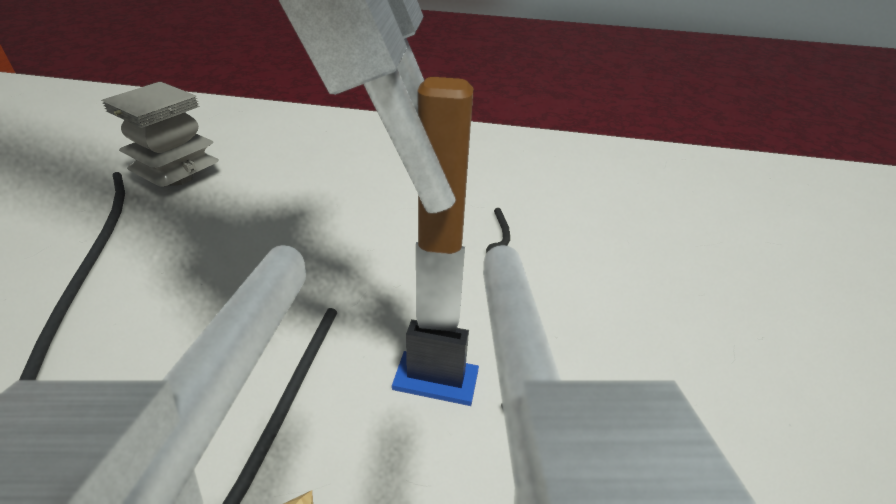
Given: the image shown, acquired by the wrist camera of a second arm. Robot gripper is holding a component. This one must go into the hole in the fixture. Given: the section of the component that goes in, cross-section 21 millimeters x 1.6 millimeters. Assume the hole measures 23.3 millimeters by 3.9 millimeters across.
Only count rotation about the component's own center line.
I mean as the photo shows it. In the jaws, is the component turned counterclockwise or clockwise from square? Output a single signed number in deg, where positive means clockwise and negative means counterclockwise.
0.0
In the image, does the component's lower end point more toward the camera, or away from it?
Away
